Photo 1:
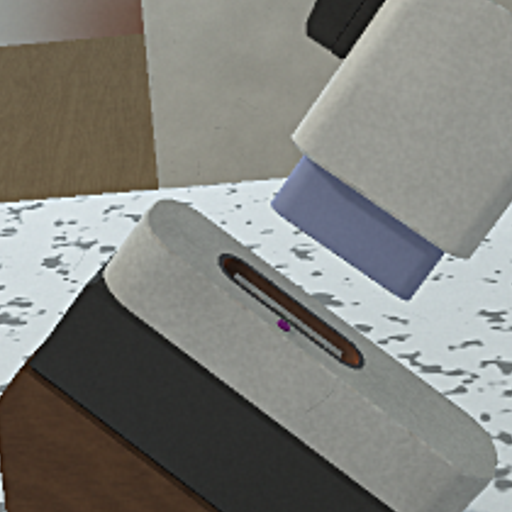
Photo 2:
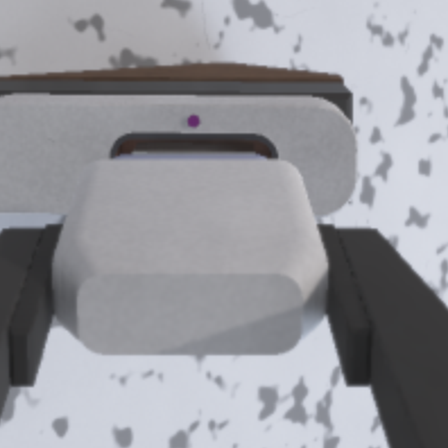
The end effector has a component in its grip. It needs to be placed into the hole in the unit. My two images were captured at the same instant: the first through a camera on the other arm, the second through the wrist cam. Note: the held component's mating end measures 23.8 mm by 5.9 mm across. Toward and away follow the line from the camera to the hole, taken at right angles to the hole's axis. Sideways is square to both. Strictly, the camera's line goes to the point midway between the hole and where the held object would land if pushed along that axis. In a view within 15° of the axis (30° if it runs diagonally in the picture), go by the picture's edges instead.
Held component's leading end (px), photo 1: (339, 252)
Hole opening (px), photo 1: (291, 310)
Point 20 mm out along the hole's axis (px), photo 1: (373, 208)
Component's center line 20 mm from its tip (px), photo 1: (422, 136)
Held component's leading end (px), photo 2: (190, 173)
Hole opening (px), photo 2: (193, 159)
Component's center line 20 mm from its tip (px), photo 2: (190, 232)
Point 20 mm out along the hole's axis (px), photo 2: (188, 187)
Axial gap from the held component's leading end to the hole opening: 11.8 mm
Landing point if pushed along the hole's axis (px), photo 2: (193, 158)
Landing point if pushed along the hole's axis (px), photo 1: (291, 311)
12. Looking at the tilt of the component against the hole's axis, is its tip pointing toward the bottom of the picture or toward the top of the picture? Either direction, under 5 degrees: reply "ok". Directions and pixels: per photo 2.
Up
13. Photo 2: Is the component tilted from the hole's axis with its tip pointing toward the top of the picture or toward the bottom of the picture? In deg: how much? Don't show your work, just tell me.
9 degrees up
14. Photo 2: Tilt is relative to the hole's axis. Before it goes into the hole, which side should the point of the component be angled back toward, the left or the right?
It should be angled back toward the right.
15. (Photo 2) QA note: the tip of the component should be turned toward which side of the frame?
Right
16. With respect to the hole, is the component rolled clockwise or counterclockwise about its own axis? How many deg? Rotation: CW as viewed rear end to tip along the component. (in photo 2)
0 degrees
